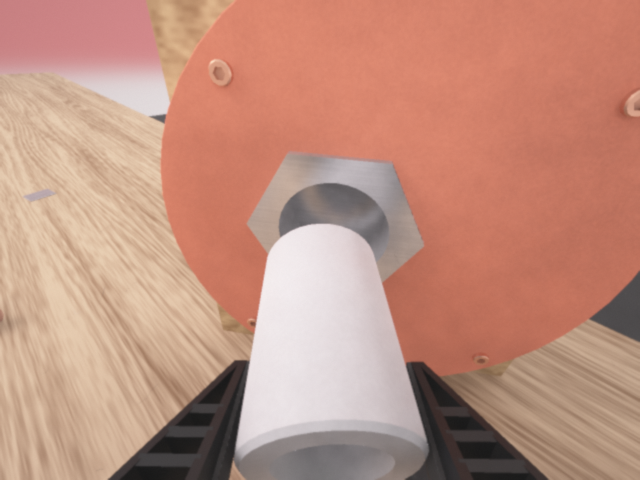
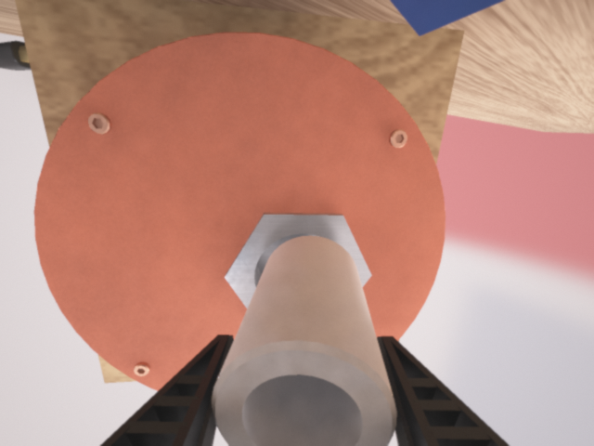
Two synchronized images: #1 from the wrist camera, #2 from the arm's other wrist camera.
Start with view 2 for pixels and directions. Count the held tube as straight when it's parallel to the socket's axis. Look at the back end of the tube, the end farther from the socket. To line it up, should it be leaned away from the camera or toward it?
Away

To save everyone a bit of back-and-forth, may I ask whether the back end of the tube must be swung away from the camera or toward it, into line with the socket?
Away

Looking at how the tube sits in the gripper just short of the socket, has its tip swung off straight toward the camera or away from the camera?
Its tip has swung 4° away from the camera.

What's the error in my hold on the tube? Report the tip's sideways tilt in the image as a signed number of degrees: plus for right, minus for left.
10°

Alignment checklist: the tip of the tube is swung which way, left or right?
right

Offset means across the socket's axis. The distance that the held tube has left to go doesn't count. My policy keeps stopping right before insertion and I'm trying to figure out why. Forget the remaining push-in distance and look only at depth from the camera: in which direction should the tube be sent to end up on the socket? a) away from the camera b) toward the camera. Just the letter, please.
a

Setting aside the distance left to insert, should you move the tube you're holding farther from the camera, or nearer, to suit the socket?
Farther

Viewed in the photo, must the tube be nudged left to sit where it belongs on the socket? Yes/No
Yes
